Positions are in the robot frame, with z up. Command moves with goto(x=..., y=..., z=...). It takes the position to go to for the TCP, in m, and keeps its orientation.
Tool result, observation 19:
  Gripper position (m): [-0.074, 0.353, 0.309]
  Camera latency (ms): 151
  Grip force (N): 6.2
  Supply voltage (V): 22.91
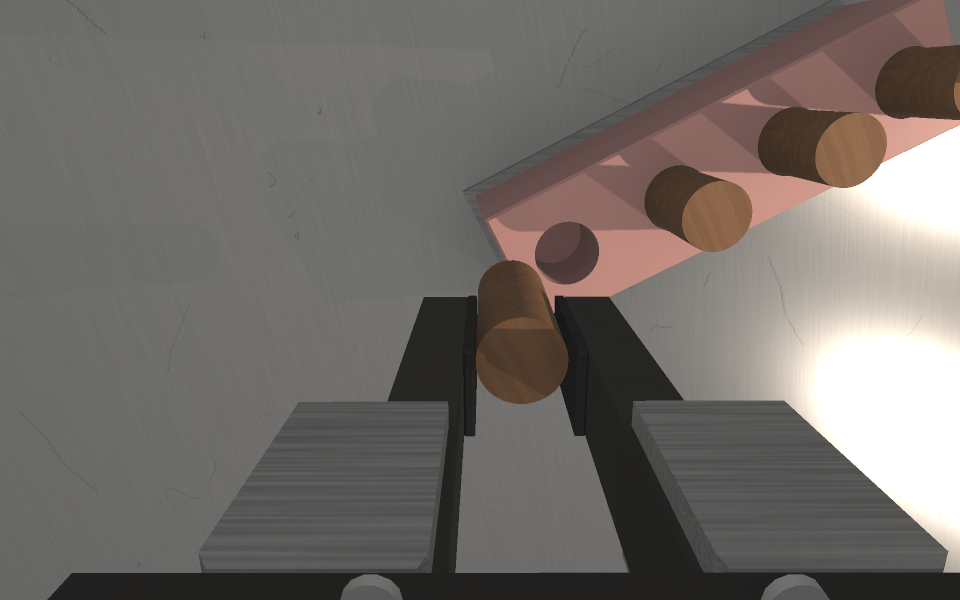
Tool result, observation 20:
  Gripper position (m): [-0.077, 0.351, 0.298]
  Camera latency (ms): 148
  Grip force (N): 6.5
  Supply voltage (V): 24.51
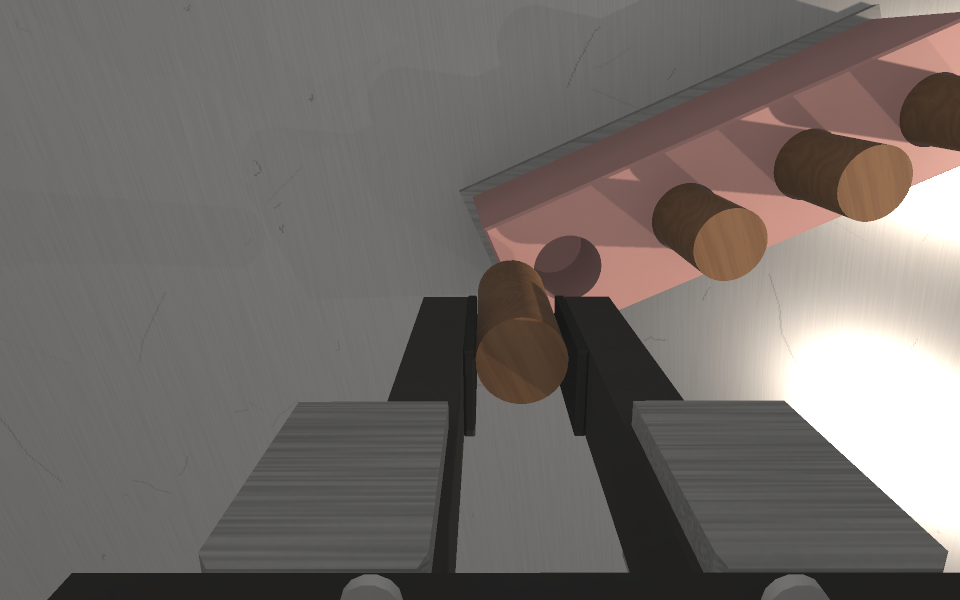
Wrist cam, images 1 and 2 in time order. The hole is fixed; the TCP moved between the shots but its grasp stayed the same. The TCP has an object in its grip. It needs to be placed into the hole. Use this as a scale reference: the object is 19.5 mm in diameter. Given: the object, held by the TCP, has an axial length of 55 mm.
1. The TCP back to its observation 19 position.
goto(x=-0.074, y=0.353, z=0.309)
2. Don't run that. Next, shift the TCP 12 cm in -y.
goto(x=-0.077, y=0.231, z=0.298)
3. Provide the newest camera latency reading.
148 ms
